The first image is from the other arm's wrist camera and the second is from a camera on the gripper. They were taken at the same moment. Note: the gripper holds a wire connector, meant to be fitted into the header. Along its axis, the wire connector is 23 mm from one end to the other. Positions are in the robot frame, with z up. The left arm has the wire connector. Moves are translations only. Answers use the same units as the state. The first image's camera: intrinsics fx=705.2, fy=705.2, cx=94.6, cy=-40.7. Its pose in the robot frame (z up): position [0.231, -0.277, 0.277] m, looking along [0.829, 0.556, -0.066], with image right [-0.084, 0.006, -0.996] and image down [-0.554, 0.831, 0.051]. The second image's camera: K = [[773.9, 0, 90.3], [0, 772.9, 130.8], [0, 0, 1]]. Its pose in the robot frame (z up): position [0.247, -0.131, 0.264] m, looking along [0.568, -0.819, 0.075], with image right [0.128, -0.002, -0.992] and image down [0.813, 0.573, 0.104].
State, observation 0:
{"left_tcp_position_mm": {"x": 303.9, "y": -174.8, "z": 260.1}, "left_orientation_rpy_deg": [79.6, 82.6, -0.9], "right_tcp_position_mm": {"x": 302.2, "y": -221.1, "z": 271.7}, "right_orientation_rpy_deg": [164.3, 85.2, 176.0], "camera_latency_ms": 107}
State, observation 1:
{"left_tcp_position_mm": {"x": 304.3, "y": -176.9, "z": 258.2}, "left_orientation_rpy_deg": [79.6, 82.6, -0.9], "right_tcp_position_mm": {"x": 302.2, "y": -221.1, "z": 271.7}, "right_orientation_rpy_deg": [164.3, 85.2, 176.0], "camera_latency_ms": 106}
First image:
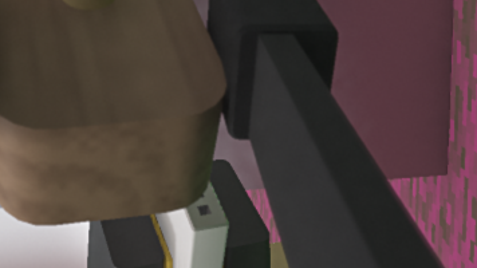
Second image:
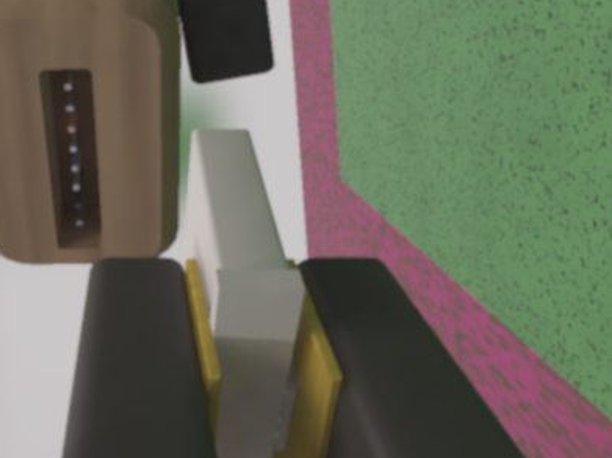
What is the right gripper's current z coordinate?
271.7 mm
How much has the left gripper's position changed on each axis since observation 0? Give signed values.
{"x": 0.4, "y": -2.1, "z": -1.9}
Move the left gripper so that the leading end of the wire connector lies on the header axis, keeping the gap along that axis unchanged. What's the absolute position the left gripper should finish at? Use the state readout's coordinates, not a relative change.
{"x": 304.3, "y": -177.5, "z": 273.5}
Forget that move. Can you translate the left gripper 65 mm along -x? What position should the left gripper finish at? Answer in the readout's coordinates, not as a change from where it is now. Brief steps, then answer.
Now at {"x": 304.3, "y": -176.9, "z": 258.2}
Move by {"x": -65.0, "y": 0.0, "z": 0.0}
x: 304.3 - 65.0 = 239.3
y: -176.9 + 0.0 = -176.9
z: 258.2 + 0.0 = 258.2
=> {"x": 239.3, "y": -176.9, "z": 258.2}
